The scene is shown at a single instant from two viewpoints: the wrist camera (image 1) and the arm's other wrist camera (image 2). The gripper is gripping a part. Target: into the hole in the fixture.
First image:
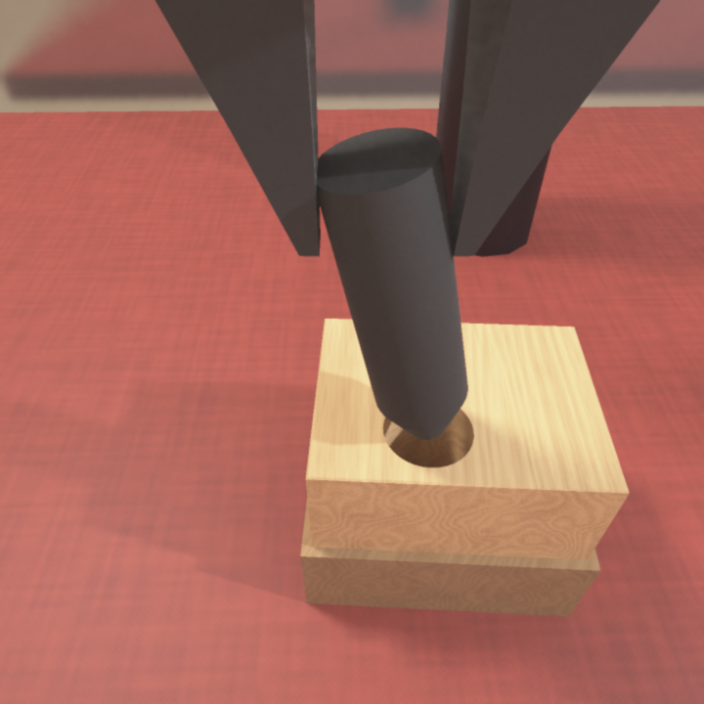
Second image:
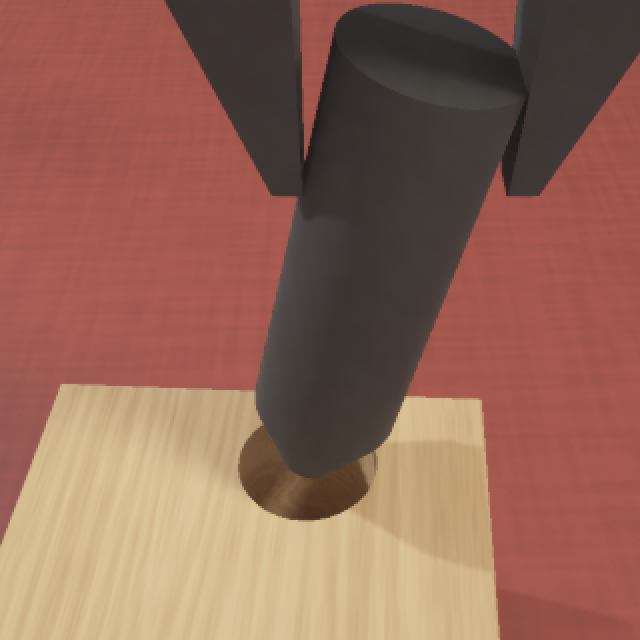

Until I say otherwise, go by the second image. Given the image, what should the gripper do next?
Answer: Swing the part's rear end 12° to the left, pivoting on its tip. Then guide it straight in.
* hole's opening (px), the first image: x=428, y=429
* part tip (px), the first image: x=427, y=424
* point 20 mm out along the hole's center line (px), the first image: x=434, y=388
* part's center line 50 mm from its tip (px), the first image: x=404, y=306
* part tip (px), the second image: x=309, y=454
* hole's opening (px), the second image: x=307, y=462
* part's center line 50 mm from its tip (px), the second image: x=364, y=276
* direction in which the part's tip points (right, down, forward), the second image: [-0.21, 0.69, 0.70]
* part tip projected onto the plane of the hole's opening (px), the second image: x=310, y=462
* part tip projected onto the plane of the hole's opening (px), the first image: x=426, y=429
